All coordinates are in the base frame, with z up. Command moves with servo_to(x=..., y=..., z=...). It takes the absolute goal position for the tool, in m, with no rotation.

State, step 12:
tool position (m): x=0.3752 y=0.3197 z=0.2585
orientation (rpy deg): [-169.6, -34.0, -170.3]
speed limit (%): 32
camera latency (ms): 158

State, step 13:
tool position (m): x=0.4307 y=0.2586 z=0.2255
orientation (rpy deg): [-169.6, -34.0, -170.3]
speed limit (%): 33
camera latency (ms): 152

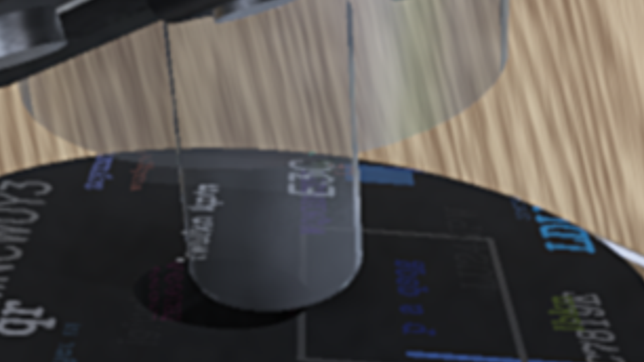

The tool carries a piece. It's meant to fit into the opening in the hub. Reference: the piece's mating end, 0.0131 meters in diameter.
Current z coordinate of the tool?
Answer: 0.2255

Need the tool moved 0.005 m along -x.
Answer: servo_to(x=0.4257, y=0.2586, z=0.2255)
